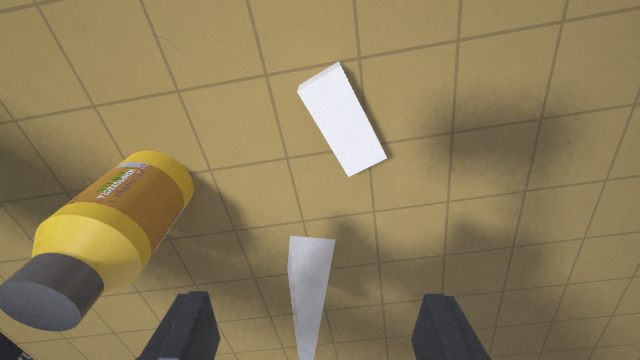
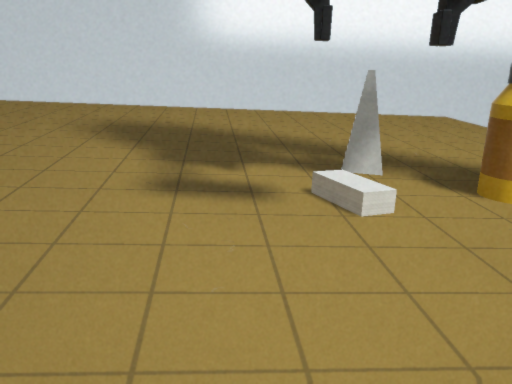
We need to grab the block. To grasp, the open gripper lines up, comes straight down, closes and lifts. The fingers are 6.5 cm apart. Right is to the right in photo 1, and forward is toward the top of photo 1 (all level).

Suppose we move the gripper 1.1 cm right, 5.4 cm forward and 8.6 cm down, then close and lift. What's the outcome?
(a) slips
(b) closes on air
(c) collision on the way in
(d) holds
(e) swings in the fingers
d

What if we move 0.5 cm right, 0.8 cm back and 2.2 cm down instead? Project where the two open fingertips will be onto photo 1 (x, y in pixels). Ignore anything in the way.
[247, 278] and [409, 280]

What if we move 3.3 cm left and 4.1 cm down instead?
[169, 232] and [315, 234]

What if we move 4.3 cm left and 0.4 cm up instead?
[74, 326] and [283, 328]

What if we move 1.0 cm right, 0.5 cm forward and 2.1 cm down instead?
[256, 257] and [427, 259]

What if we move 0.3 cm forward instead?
[213, 309] and [418, 311]

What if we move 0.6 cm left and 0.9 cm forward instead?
[190, 297] and [402, 299]
